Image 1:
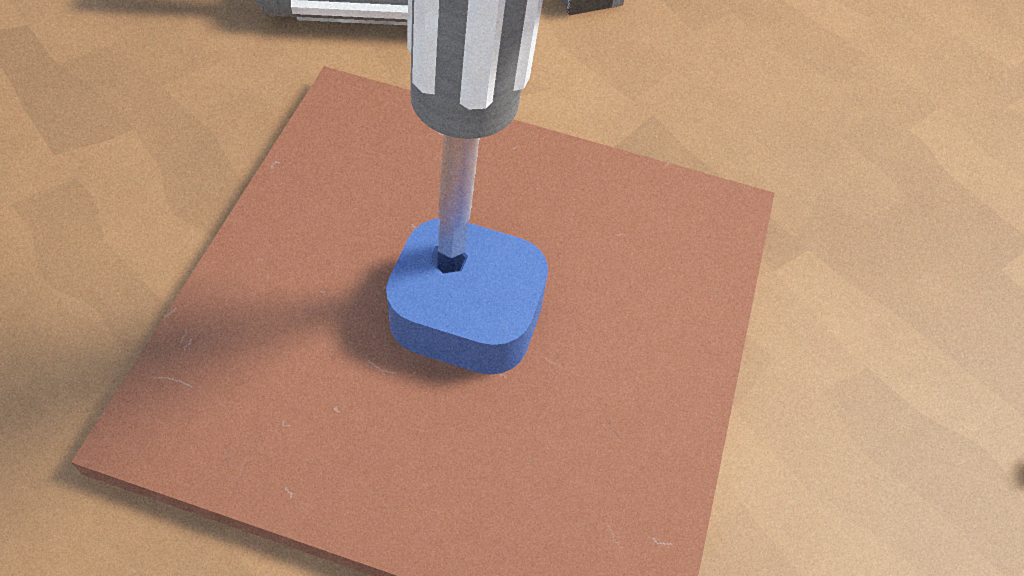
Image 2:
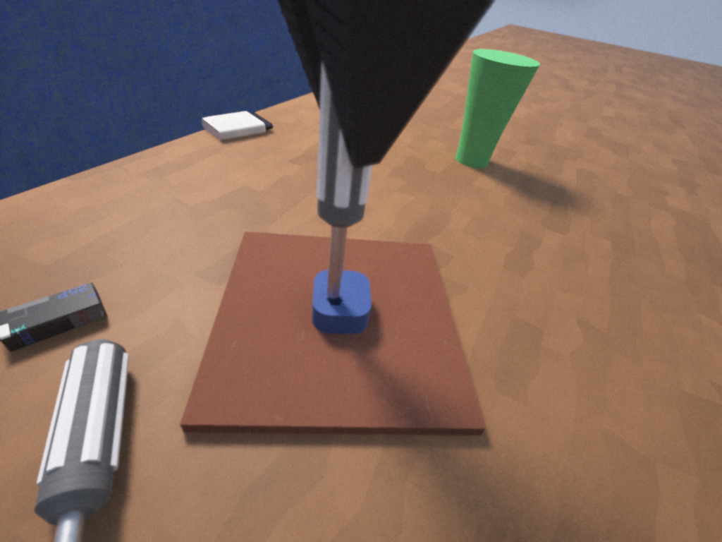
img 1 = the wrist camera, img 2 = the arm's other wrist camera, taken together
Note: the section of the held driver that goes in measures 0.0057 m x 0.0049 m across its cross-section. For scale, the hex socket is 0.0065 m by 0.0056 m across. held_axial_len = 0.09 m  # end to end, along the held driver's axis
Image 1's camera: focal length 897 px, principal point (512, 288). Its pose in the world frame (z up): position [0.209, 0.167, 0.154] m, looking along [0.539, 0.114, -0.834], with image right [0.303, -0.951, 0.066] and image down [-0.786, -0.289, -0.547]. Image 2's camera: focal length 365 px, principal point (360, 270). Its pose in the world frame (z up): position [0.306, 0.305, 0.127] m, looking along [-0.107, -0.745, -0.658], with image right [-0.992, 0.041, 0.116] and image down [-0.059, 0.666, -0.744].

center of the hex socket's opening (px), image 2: (335, 299)
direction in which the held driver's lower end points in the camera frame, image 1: [-0.11, 0.53, 0.84]
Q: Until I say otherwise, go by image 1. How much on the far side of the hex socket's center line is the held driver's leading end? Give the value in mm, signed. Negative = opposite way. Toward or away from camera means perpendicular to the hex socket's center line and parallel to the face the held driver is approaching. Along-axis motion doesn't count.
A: 1
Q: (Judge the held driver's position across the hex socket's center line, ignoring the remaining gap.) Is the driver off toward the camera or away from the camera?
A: away from the camera
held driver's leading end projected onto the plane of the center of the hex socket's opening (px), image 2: (332, 299)
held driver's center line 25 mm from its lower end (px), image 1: (459, 157)
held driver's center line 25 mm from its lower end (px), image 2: (337, 245)
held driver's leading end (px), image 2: (333, 294)
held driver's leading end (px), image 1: (451, 246)
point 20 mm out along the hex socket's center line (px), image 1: (449, 190)
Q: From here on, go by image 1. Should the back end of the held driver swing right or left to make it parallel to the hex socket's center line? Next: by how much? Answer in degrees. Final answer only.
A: left, 2.5°
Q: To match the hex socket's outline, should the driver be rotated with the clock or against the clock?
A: with
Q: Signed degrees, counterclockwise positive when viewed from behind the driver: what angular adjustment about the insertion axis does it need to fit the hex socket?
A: -19.7
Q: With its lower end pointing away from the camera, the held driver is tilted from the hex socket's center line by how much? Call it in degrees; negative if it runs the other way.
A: 0.8
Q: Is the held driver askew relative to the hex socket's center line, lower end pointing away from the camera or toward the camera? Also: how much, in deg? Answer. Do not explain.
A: away, 0.8°
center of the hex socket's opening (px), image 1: (448, 258)
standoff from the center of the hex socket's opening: 3 mm
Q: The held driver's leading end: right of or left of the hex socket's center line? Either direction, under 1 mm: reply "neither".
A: neither
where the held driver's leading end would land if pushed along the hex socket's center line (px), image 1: (451, 254)
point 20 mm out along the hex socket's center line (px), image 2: (338, 263)
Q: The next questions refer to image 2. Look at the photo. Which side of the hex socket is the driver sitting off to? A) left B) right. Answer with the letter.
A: A
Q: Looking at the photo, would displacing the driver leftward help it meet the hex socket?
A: No
